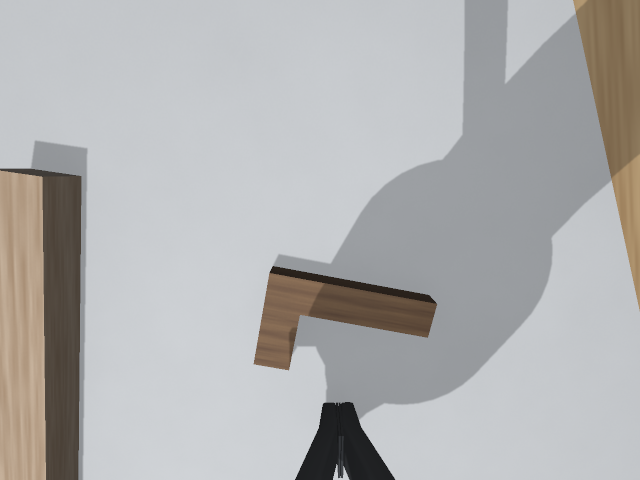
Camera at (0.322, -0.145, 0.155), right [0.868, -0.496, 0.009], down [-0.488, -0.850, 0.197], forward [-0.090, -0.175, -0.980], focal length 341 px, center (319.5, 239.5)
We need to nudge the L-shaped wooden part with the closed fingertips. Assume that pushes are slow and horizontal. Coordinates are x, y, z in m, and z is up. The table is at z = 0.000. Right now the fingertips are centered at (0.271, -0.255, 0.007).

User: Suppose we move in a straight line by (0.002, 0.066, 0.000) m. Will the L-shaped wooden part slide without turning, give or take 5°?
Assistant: No.
